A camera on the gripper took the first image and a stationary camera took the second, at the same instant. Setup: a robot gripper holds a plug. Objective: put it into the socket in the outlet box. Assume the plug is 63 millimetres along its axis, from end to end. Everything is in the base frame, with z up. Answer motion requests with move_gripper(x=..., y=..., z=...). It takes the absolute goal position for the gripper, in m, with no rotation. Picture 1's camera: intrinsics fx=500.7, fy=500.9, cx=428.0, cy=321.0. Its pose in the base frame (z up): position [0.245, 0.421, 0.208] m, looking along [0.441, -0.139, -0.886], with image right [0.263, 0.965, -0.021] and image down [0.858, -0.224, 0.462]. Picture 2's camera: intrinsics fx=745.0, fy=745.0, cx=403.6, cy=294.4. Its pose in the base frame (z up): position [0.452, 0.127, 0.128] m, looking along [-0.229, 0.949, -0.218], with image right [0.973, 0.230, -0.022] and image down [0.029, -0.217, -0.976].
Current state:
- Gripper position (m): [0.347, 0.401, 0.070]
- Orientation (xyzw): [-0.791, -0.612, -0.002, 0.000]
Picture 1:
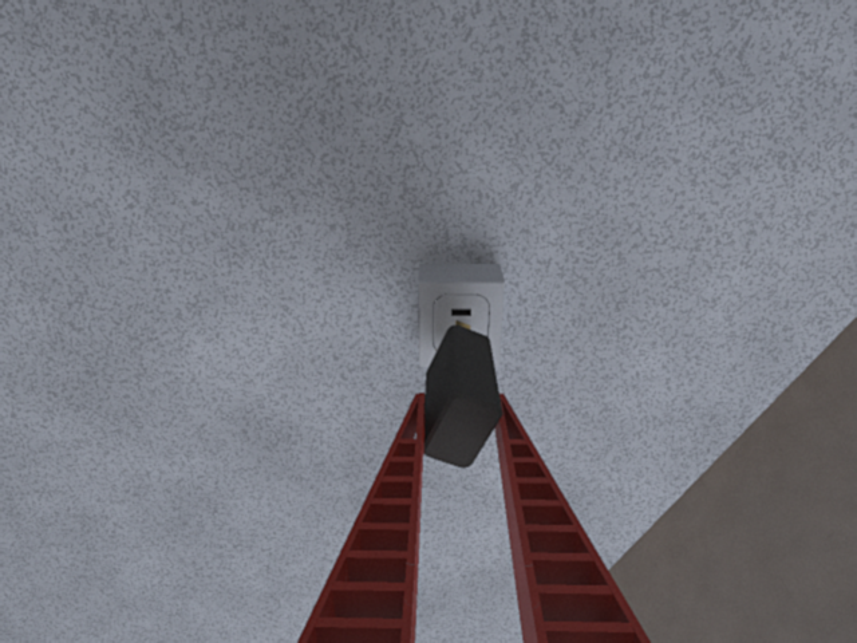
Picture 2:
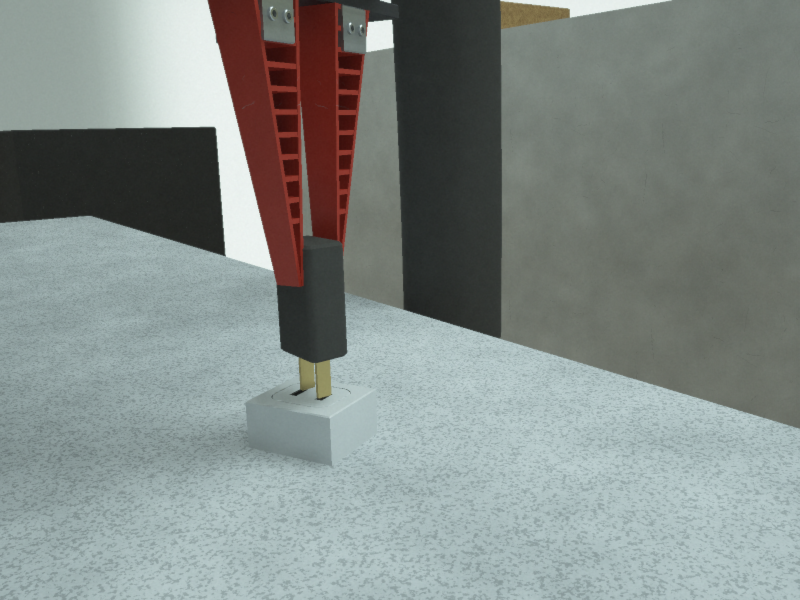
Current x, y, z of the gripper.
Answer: [0.347, 0.401, 0.070]
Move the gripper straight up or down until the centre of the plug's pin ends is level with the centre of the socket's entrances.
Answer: move_gripper(x=0.347, y=0.401, z=0.068)
